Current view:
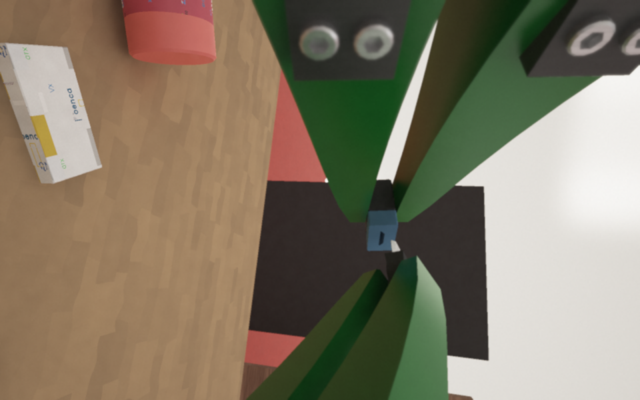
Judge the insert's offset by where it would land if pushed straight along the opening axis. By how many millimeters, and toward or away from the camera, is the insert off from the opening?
2.3 mm toward the camera.
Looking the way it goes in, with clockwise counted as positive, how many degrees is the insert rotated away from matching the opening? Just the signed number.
-18.9
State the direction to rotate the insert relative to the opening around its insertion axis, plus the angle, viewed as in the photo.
clockwise, 18.9°
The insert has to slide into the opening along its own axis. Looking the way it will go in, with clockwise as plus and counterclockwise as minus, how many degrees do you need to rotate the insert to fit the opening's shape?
+18.9°
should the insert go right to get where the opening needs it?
no
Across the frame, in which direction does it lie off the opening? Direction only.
right
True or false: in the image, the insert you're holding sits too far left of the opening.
False
